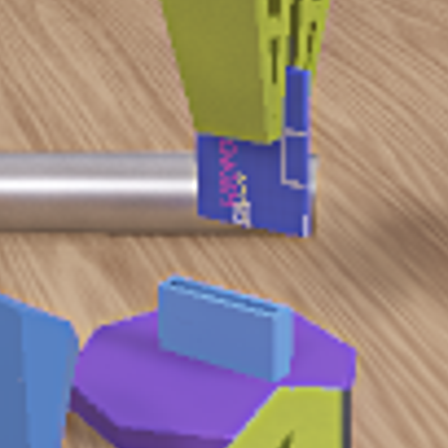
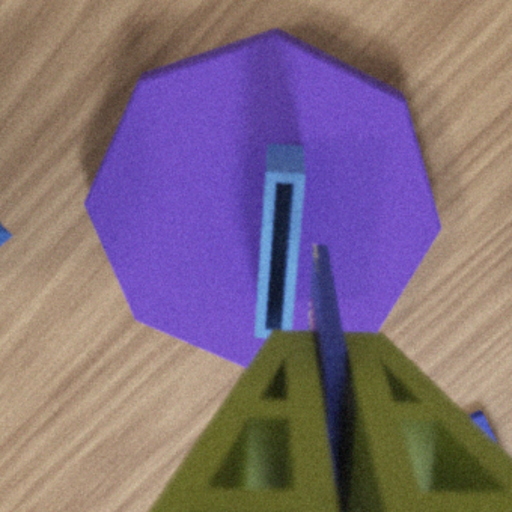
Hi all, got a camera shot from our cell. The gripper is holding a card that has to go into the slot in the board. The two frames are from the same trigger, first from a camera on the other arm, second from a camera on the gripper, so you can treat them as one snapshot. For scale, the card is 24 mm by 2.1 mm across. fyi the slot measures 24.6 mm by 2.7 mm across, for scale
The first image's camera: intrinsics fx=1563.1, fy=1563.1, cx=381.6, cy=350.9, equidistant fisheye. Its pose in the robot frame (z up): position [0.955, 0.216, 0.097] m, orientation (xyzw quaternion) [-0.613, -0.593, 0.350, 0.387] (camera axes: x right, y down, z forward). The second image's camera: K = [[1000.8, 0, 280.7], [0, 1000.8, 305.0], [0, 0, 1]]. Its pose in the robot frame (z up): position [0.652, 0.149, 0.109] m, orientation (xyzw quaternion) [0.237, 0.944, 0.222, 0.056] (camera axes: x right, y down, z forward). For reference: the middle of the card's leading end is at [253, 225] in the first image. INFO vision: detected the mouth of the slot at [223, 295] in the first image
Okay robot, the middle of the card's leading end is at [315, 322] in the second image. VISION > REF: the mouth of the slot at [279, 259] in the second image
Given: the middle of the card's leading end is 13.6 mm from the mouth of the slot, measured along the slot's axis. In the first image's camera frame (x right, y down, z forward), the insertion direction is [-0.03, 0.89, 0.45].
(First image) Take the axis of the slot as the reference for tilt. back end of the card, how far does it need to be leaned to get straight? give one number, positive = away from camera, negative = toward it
-2°
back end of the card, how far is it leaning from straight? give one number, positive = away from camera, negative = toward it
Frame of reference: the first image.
+2°
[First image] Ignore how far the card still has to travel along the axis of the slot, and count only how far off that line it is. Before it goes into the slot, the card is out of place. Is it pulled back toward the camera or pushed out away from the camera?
Pushed out
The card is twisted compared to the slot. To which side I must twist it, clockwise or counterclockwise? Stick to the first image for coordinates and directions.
Clockwise
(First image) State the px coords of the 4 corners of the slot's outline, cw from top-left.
[167, 284], [176, 279], [280, 308], [272, 313]
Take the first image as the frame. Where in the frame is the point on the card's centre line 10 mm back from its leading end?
[252, 175]
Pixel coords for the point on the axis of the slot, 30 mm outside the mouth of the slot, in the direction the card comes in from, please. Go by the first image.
[221, 149]
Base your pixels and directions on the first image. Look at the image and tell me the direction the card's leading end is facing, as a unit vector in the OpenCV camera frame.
[-0.01, 0.91, 0.42]
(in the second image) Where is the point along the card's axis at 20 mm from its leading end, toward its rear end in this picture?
[324, 392]
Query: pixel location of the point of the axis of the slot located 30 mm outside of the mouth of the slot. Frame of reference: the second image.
[278, 355]
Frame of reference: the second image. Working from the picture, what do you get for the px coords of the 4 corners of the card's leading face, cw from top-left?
[312, 243], [327, 244], [318, 396], [304, 395]
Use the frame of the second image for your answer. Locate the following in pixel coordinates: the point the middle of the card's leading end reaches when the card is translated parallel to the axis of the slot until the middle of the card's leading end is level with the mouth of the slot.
[312, 282]
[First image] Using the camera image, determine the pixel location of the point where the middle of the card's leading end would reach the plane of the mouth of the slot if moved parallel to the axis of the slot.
[253, 290]
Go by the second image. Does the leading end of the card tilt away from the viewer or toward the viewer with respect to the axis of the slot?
away
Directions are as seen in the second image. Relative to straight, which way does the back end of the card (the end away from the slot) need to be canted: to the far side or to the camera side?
Far side
